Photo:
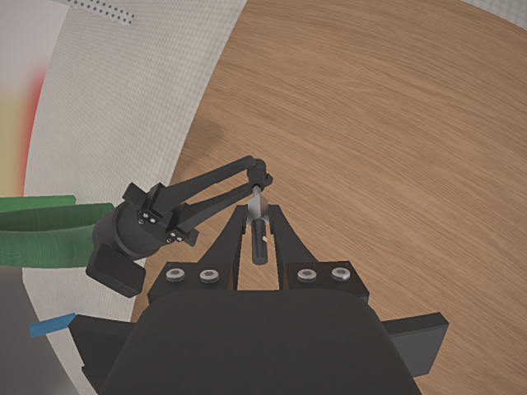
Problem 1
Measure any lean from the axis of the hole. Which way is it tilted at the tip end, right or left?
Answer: left
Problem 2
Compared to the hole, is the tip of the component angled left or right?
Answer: Left.
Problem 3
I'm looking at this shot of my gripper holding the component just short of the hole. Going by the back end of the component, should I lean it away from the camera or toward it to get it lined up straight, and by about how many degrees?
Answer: Toward the camera, 5°
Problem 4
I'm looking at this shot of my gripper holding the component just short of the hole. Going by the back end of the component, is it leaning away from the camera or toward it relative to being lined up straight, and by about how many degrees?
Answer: Away from the camera, 5°
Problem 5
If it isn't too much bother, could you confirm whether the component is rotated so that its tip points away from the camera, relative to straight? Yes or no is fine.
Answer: No
